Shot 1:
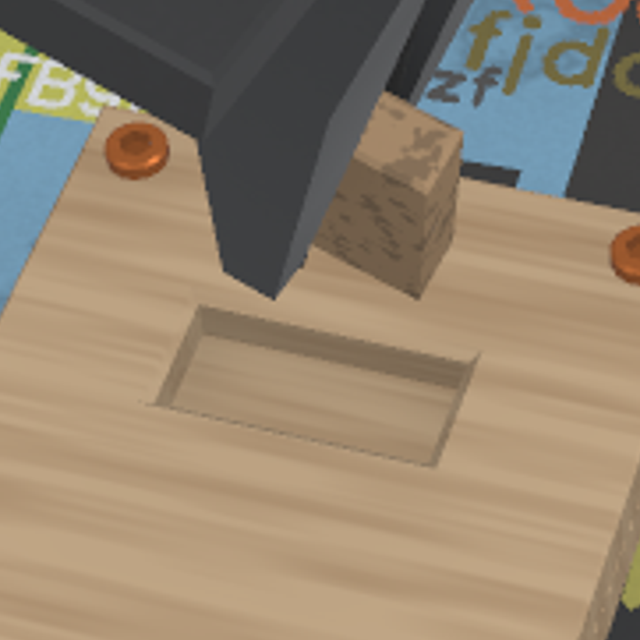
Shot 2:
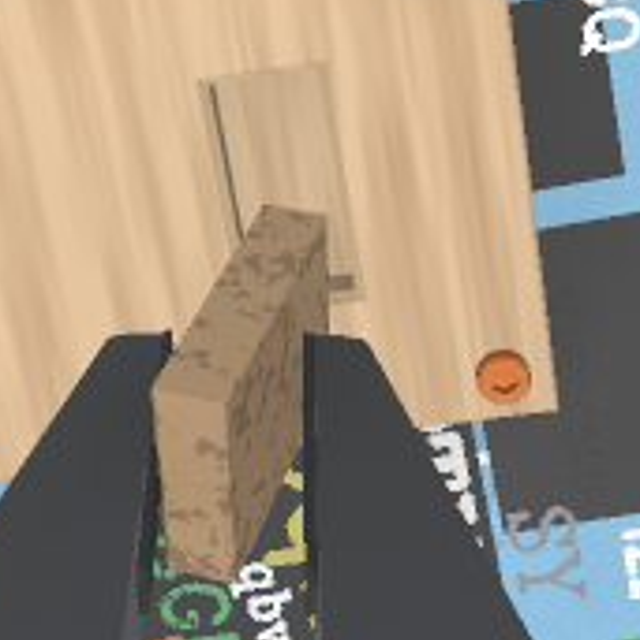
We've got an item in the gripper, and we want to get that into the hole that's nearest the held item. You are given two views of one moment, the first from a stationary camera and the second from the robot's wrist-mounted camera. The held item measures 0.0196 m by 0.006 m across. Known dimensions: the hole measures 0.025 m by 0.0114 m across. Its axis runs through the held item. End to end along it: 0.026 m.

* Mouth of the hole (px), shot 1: (310, 375)
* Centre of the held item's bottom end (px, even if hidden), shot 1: (331, 218)
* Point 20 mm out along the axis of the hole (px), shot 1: (291, 225)
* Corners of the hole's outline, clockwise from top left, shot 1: (197, 297), (467, 355), (427, 456), (152, 395)
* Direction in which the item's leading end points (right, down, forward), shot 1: [-0.01, 0.36, 0.93]
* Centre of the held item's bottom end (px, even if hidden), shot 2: (299, 292)
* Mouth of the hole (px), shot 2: (283, 192)
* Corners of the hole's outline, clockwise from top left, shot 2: (207, 87), (318, 70), (355, 293), (250, 307)
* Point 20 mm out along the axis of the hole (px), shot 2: (272, 270)
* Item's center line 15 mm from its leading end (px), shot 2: (243, 399)
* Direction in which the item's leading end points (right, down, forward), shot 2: [0.31, -0.52, 0.80]
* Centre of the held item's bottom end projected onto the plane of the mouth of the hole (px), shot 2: (306, 214)
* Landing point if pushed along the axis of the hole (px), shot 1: (347, 364)

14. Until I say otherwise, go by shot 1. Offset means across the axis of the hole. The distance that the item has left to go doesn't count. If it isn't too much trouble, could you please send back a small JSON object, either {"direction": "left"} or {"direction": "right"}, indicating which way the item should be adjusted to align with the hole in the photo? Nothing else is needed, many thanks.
{"direction": "left"}

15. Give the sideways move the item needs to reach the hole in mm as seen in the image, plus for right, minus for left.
-3.4 mm

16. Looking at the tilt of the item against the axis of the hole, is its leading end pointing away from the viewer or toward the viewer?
Away

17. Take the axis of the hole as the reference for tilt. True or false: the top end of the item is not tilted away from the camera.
True

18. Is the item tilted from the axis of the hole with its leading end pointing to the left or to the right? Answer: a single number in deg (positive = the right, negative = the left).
-2

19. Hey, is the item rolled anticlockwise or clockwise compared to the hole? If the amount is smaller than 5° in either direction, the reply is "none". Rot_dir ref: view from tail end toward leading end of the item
Clockwise

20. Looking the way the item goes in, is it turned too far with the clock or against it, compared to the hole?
With it
